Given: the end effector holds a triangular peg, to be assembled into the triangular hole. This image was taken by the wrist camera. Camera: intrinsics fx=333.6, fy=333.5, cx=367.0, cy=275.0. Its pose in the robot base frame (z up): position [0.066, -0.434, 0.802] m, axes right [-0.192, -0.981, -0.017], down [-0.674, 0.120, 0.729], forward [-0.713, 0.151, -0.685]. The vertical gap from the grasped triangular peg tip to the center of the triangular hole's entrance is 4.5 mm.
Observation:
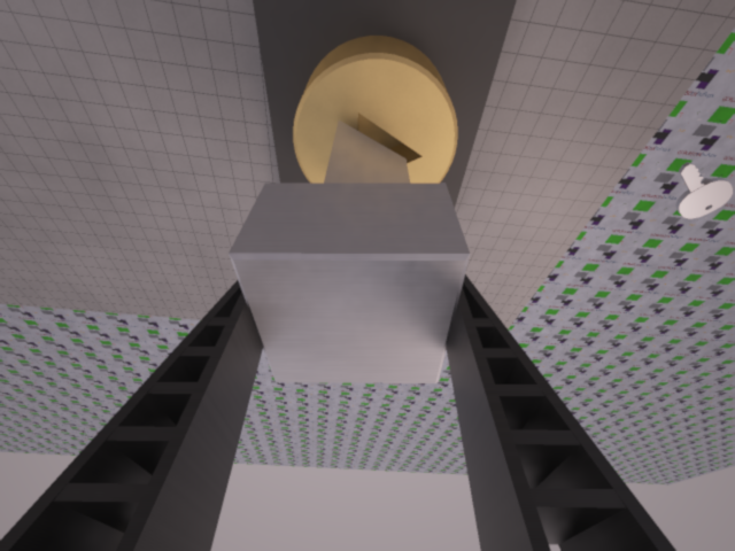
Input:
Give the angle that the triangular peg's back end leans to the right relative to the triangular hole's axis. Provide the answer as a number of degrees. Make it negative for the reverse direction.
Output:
0

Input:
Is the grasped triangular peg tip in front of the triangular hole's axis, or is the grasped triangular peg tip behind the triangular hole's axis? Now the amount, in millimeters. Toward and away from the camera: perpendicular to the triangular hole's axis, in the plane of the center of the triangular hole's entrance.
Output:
behind, 0.2 mm

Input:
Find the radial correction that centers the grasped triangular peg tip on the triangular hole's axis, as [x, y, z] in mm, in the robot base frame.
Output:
[-1.4, -7.9, 0.0]

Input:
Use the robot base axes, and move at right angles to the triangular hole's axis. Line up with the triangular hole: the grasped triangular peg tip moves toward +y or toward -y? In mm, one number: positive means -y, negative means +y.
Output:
7.9

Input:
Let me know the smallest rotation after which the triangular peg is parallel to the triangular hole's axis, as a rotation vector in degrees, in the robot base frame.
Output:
[-1, -5, 0]

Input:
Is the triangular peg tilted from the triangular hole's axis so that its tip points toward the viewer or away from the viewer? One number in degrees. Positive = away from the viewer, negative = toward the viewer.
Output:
5

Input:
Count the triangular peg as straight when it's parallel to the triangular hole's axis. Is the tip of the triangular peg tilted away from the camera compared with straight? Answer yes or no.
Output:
yes

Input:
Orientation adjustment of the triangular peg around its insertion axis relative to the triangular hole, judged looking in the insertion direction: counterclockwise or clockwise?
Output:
clockwise

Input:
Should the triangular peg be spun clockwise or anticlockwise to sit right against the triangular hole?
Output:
clockwise

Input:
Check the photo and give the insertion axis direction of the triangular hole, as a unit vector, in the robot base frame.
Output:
[0.00, 0.00, -1.00]

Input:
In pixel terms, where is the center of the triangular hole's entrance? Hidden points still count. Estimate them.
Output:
(378, 153)

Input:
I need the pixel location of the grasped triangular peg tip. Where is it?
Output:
(362, 158)

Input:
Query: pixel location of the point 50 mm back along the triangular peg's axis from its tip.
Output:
(359, 211)

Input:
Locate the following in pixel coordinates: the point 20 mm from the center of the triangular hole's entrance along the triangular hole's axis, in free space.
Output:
(379, 174)

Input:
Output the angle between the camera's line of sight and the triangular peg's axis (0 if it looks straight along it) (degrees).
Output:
23°

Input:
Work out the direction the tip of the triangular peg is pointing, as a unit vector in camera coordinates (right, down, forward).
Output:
[0.01, -0.67, 0.74]

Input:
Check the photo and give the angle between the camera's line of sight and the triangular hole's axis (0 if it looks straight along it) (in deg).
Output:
27°

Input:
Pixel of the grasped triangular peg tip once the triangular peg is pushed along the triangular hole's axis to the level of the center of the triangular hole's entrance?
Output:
(363, 153)
